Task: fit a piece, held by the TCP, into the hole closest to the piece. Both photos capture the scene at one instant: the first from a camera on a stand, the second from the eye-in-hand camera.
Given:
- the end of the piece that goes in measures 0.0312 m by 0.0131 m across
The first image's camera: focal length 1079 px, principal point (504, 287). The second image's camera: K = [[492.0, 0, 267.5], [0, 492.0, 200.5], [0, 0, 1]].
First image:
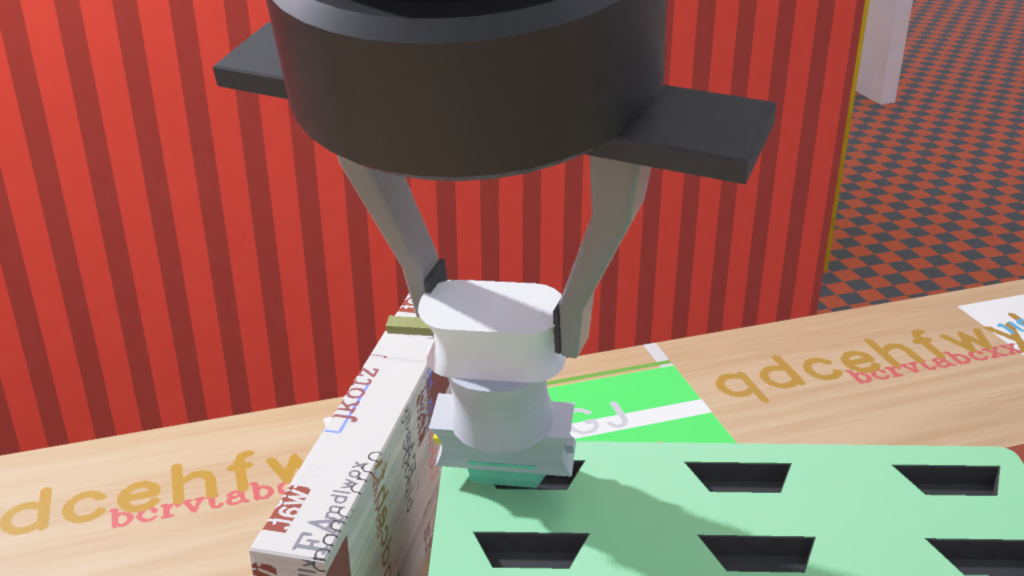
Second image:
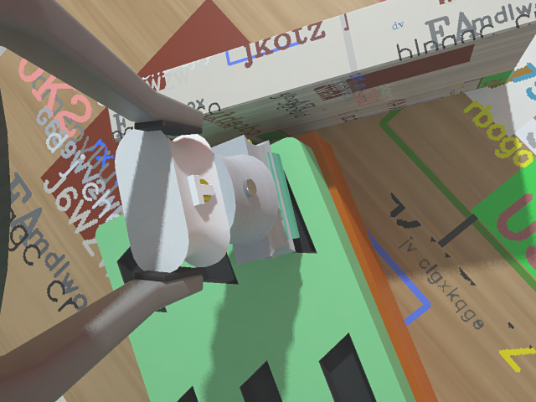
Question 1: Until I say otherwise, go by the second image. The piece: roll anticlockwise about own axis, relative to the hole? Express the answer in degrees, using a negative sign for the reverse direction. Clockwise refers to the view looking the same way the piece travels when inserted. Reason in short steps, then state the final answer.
Across its leading end, its midline runs from (266, 162) to (284, 238)
Matched to the hole, that would run from (261, 164) to (288, 237)
So it's rolled about 8° clockwise
=> -8

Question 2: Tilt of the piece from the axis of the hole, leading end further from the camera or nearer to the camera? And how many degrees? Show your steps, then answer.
If it were straight, the piece would be seen about 17° from end-on
It's seen about 29° from end-on
Its rear end leans 29 - 17 = 12° further from the camera, so its leading end points nearer to the camera
=> nearer, 12°

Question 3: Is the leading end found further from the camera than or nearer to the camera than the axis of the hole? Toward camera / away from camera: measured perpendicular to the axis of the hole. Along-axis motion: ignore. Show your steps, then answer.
The second image: leading end at (275, 200), hole at (282, 218)
The first image: leading end at (507, 468), hole at (531, 474)
Let g be the gap along the axis, d the offset away from the second image's camera, and s the offset downward in the second image
s ≈ -6.6 mm
In the second image it looks 2.6 mm out along the axis: 0.27 g + 0.96 d + 0.07 s = 2.6
In the first image it looks 1.5 mm out along the axis: 0.78 g - 0.57 d - 0.26 s = 1.5
Solving: g = 1.7 mm, d = 2.7 mm
=> further

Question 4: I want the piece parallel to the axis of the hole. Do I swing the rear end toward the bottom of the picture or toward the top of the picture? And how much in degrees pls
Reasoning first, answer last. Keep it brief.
Leading end at (275, 200)
50 mm back along its center line: (188, 199)
If it were straight, that would be at (222, 194)
The difference has a component of 5.9 px toward the bottom of the picture
At about 3.66 px/mm, that's 5.9 / 3.66 = 1.6 mm
Its rear end leans asin(1.6 / 50) = 2° that way, so its leading end points toward the top of the picture
=> up, 2°
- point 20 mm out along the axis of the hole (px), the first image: (532, 419)
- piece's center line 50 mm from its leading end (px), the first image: (495, 348)
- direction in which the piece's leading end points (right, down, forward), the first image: [0.07, 0.76, 0.65]
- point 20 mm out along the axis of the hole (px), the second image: (266, 218)
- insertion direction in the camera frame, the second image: [0.30, 0.03, 0.95]
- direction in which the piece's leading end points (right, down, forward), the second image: [0.49, 0.00, 0.87]
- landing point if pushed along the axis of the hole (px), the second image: (276, 200)
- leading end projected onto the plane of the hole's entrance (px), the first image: (507, 473)
